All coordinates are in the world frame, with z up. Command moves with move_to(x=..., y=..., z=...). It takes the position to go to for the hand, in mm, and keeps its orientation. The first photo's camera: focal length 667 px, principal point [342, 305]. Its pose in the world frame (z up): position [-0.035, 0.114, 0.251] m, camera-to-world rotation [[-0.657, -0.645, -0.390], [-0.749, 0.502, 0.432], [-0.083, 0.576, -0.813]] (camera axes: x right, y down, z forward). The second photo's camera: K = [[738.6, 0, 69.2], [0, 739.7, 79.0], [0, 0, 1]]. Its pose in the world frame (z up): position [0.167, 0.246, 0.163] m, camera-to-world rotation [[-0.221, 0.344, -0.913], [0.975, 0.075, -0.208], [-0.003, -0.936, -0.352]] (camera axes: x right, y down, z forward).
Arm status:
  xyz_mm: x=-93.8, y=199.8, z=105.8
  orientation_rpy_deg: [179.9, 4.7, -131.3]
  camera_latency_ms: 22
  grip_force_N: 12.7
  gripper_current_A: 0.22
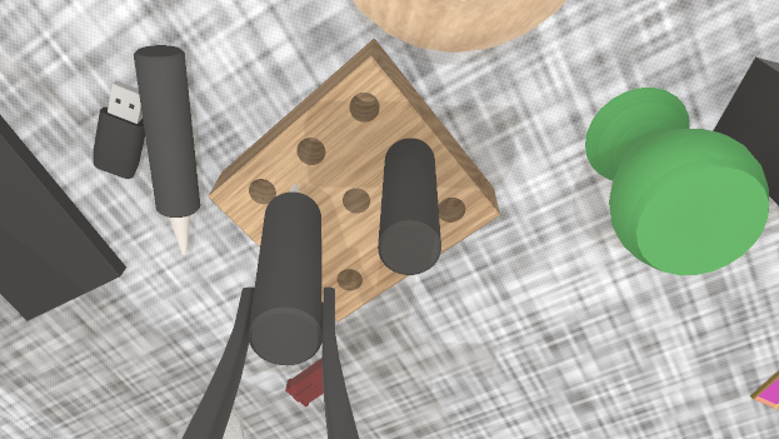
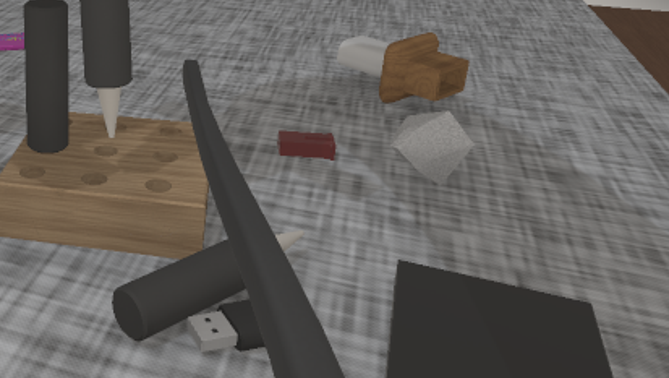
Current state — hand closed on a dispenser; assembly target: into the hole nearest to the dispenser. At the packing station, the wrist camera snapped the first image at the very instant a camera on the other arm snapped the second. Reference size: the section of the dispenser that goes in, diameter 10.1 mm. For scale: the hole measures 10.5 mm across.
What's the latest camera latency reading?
22 ms
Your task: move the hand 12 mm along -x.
move_to(x=-105.8, y=199.8, z=105.8)
